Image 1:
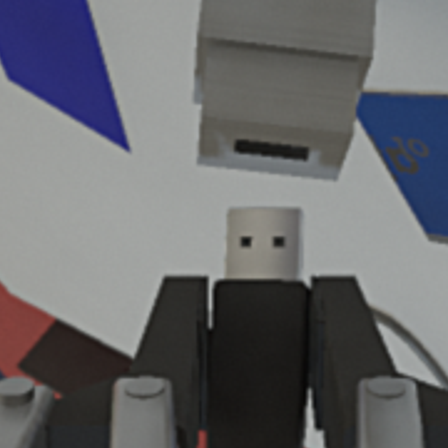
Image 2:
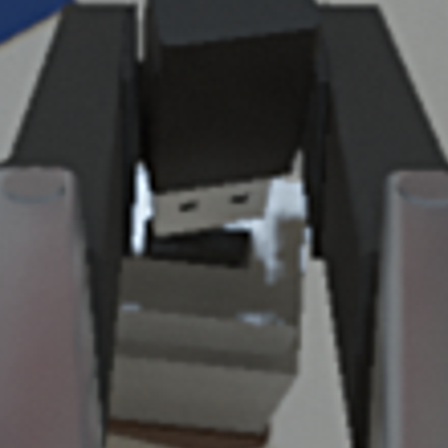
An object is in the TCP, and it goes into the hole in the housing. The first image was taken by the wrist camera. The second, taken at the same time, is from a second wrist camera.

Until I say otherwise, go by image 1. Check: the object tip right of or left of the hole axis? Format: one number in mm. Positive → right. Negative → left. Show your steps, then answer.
Tip at (266, 211), hole at (272, 150)
Gap along the axis ≈ 11.0 mm
Pushed straight in, it lands at (271, 150)
Its miss has a component of 0.2 px left
Scale that way ≈ 6.1 px/mm
Offset = 0.2 / 6.1 = 0.0 mm
Answer: 0.0

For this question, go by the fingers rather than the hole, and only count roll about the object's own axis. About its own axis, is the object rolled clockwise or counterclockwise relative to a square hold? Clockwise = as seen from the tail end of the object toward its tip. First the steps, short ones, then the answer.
Across its tip, its midline runs from (229, 212) to (303, 211)
Square in the fingers, that would run from (229, 209) to (303, 213)
So it's rolled about 11° counterclockwise
Answer: Counterclockwise

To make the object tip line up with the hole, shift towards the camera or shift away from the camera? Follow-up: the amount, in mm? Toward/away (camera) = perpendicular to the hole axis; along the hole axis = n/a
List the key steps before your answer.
Image 1: tip at (266, 211), hole at (272, 150)
Image 2: tip at (206, 209), hole at (196, 243)
Let g be the gap along the axis, d the offset away from image 1's camera, and s the offset to the right in image 1
s ≈ 0.0 mm
In image 1 it looks 9.8 mm out along the axis: 0.88 g + 0.48 d = 9.8
In image 2 it looks 3.7 mm out along the axis: 0.32 g + 0.91 d - 0.25 s = 3.7
Solving: g = 11.0 mm, d = 0.2 mm
Answer: Towards, 0.2 mm

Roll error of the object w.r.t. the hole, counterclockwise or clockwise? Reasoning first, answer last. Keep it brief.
Across its tip, its midline runs from (229, 212) to (303, 211)
Matched to the hole, that would run from (229, 209) to (303, 214)
So it's rolled about 15° counterclockwise
Answer: Counterclockwise

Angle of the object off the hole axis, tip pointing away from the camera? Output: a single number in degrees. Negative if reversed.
-8

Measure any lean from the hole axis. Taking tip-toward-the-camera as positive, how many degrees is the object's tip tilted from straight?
8 degrees

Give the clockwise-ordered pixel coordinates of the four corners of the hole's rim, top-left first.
(235, 138), (312, 147), (307, 161), (233, 152)

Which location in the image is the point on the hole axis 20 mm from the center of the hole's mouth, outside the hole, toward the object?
(261, 262)

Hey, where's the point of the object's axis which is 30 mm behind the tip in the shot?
(257, 398)

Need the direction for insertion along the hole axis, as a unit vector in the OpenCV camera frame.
[0.09, -0.94, 0.34]

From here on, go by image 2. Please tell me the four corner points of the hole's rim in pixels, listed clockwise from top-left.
(143, 215), (253, 228), (250, 270), (139, 258)

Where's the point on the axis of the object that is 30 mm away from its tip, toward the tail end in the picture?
(227, 56)

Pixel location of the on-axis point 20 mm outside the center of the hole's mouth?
(215, 181)

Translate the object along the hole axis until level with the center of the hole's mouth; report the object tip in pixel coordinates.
(196, 241)
